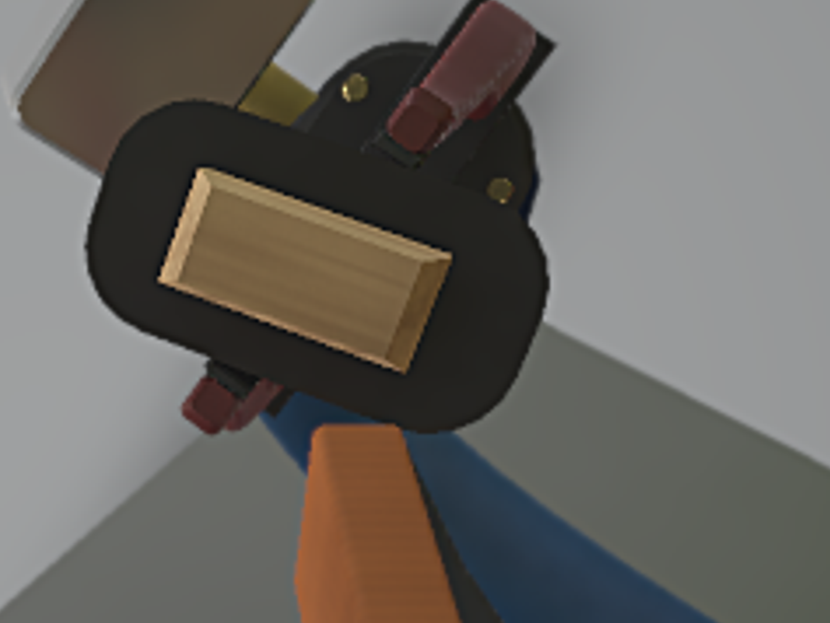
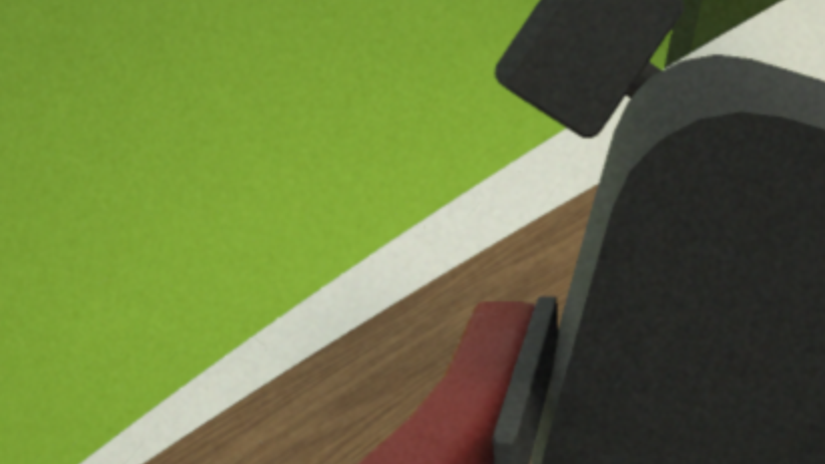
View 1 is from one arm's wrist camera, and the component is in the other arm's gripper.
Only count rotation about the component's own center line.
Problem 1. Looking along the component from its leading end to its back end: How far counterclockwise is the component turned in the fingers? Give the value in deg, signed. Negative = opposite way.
+16

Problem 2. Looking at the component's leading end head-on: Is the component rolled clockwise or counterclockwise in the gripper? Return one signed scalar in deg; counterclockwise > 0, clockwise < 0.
+16

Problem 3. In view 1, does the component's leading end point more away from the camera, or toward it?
Toward

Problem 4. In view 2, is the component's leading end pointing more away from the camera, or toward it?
Away
